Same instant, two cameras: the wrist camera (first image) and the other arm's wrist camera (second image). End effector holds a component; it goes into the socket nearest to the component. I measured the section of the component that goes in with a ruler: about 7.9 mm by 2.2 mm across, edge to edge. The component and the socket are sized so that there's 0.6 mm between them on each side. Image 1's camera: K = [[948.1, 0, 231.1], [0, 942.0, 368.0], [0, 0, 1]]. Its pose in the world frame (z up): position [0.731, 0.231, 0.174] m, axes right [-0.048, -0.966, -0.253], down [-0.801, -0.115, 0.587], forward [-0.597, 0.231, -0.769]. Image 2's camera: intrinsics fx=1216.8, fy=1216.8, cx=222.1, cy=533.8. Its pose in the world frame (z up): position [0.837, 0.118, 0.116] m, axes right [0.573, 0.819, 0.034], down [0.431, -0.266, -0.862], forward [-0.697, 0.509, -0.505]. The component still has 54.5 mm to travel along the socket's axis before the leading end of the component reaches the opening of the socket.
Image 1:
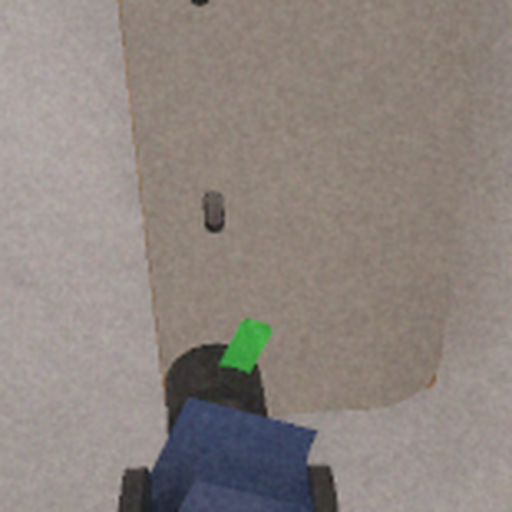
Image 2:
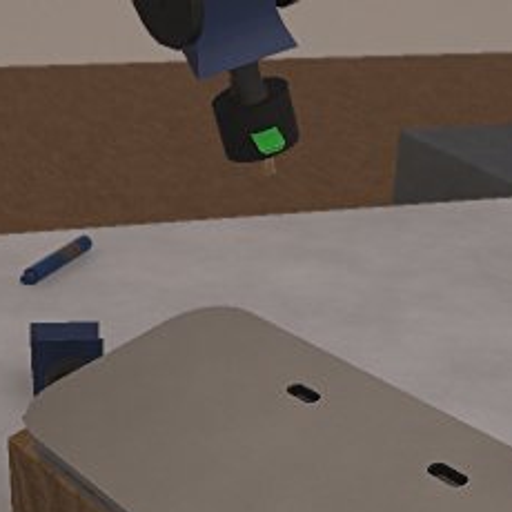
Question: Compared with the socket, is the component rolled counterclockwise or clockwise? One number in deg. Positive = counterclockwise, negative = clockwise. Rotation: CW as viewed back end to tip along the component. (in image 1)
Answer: -25.4
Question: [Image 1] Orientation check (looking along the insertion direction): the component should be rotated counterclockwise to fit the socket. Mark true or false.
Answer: True
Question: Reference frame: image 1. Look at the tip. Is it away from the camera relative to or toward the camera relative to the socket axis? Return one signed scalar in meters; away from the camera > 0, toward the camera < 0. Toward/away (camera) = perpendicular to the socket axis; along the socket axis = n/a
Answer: -0.0009
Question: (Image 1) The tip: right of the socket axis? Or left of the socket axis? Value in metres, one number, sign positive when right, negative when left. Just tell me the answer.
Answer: -0.0019
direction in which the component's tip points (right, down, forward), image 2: [0.26, 0.74, 0.62]
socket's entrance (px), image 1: (214, 212)
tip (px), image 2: (268, 168)
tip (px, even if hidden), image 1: (210, 362)
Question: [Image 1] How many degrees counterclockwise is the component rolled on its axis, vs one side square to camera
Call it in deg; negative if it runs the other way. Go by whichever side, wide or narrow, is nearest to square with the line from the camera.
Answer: -27.1
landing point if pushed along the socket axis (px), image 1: (204, 209)
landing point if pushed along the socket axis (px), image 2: (312, 390)
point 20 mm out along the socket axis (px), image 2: (288, 318)
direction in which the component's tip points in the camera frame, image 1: [-0.09, -0.62, 0.78]
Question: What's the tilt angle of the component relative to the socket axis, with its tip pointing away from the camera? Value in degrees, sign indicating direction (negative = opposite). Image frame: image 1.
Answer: -2.2
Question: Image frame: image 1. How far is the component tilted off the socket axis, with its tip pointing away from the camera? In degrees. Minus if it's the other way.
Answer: -2.2
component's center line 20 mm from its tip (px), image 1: (220, 446)
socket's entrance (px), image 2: (303, 393)
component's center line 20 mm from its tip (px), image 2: (243, 71)
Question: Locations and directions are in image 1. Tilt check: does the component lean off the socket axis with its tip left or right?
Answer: left
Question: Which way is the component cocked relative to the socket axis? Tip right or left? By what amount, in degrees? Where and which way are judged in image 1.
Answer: 2.5° left
